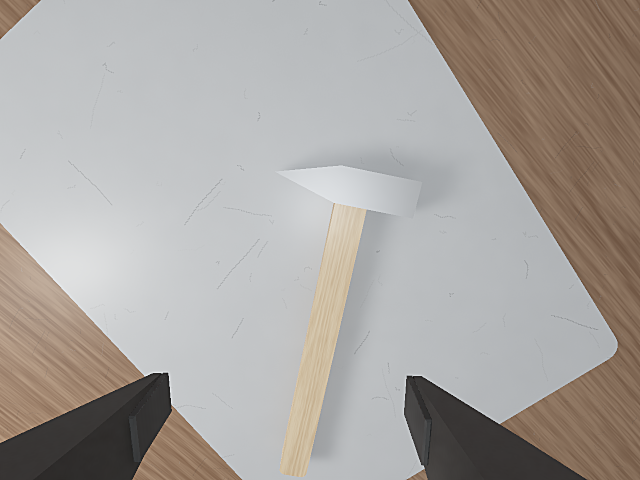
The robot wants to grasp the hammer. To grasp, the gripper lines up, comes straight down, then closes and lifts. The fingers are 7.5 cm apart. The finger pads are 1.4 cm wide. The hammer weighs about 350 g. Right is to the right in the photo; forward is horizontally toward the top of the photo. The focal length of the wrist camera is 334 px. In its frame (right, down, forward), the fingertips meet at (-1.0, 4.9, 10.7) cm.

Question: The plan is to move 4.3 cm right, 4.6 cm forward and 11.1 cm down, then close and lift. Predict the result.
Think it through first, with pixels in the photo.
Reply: Open fingertips: (313, 210) and (434, 211)
Their height above the table: 2.8 cm
Way in: clear.
Between the pads: nothing. They close 0.5 cm short of it.
Answer: The fingers miss it, and close on air.

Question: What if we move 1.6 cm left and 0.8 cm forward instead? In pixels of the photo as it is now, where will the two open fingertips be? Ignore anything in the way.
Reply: (118, 369) and (355, 372)

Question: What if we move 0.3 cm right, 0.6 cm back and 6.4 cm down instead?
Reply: (232, 321) and (379, 323)

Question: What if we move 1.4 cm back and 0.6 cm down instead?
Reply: (182, 415) and (398, 417)
